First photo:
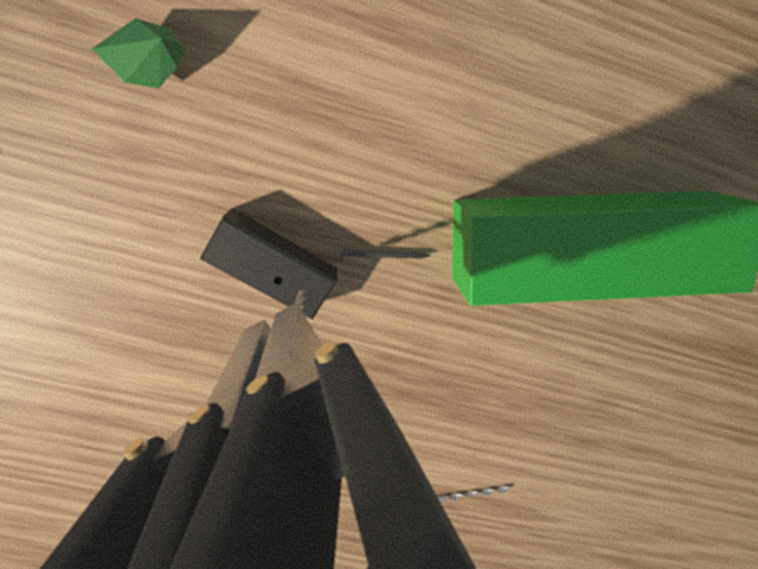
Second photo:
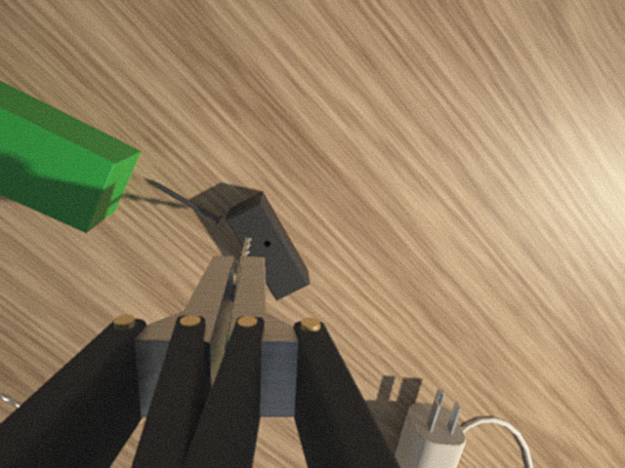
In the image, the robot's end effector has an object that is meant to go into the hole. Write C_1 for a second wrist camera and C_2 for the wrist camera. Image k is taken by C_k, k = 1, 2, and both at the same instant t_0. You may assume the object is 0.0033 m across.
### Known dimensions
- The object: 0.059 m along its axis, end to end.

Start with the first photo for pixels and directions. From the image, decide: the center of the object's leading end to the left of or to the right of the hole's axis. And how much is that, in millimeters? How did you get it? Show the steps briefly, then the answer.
Leading end at [302, 291], hole at [277, 280]
Gap along the axis ≈ 9.4 mm
Pushed straight in, it lands at [303, 283]
Its miss has a component of 25.7 px right
Scale that way ≈ 2.56 px/mm
Offset = 25.7 / 2.56 = 10.0 mm
Answer: Right, 10.0 mm
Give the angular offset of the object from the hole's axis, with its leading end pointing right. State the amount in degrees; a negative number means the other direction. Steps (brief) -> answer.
Leading end at [302, 291]
10 mm back along its center line: [300, 301]
If it were straight, that would be at [300, 301]
The difference has a component of 0.0 px right
At about 2.79 px/mm, that's 0.0 / 2.79 = 0.0 mm
Its back end leans asin(0.0 / 10) = 0° that way
Answer: 0
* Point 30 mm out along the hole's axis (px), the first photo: [267, 308]
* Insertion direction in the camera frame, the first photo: [-0.06, -0.32, 0.94]
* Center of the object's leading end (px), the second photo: [248, 238]
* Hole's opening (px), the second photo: [267, 243]
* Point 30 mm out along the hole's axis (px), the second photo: [264, 268]
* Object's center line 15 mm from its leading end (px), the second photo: [246, 250]
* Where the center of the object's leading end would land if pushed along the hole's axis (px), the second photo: [250, 231]
